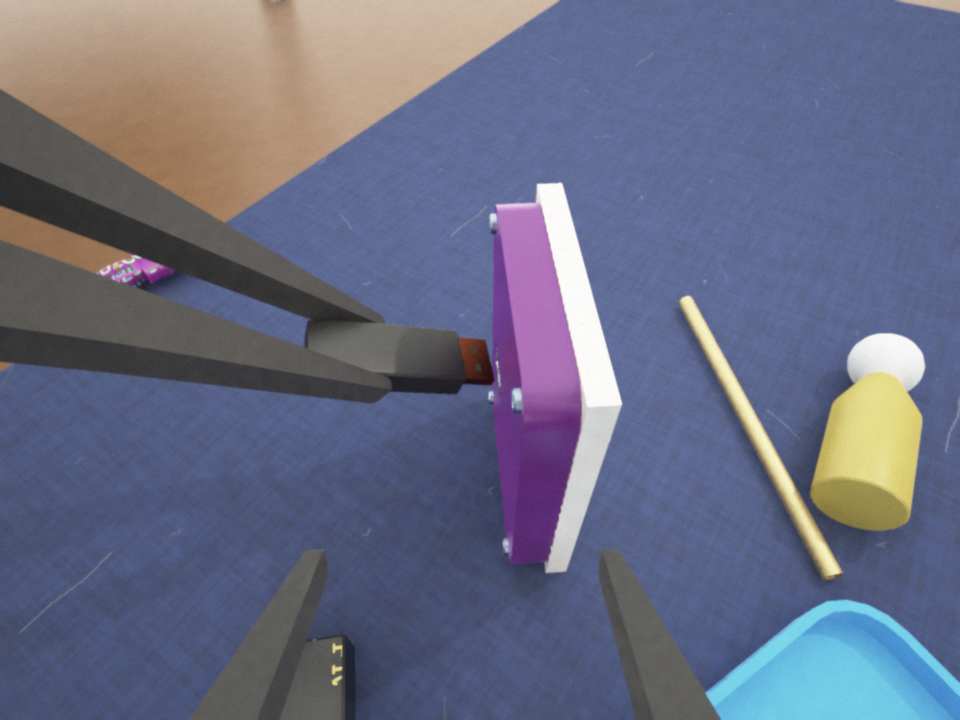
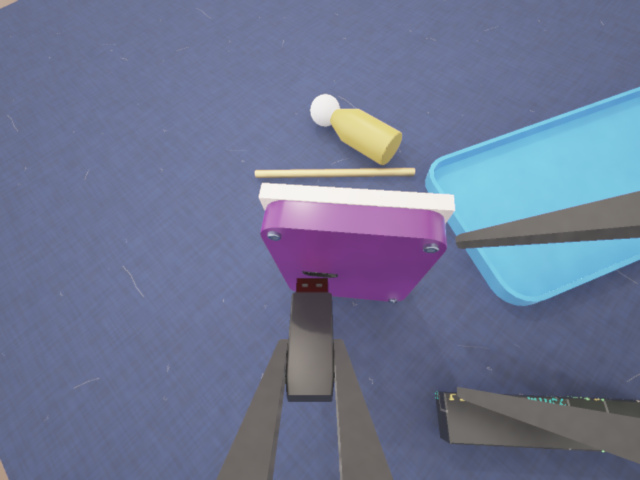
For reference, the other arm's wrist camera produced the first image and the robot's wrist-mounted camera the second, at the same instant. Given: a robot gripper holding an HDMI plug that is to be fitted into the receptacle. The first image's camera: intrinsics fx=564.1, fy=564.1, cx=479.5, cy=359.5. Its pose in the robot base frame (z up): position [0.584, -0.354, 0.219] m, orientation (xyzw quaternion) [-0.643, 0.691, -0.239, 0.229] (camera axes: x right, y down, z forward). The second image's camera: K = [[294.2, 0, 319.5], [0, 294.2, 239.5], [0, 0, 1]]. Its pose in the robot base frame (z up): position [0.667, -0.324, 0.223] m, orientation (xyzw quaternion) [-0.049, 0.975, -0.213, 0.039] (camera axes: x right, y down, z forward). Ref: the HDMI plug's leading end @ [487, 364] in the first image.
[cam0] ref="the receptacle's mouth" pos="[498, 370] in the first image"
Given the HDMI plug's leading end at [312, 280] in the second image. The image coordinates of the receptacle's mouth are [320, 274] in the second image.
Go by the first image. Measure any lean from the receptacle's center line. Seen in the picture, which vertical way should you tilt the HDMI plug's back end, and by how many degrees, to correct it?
Down, 7°
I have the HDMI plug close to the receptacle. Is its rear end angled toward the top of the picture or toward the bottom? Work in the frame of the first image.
Top
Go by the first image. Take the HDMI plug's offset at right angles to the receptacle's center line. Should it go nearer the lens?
Yes
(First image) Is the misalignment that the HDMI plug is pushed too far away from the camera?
Yes
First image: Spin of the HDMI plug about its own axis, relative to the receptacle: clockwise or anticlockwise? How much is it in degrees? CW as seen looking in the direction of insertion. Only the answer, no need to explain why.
2° clockwise
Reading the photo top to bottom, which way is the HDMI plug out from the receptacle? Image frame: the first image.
Toward the top
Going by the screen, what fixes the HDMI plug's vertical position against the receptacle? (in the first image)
Bring it lower
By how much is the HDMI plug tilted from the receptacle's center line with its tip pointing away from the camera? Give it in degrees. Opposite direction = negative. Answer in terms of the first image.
21
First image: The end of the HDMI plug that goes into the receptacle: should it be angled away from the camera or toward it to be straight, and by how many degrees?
Toward the camera, 21°
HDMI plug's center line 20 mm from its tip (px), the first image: [418, 359]
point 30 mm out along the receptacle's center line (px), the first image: [388, 376]
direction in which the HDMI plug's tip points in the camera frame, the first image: [0.92, 0.06, 0.38]
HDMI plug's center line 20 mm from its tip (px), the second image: [311, 320]
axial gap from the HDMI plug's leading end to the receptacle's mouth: 2.6 mm
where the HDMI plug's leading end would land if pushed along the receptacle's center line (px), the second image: [313, 274]
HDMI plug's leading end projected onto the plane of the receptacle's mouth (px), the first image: [497, 363]
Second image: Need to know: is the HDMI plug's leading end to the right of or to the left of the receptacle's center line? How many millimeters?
3.1 mm left
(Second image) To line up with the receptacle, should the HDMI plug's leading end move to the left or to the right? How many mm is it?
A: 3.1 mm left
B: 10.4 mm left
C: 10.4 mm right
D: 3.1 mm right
D
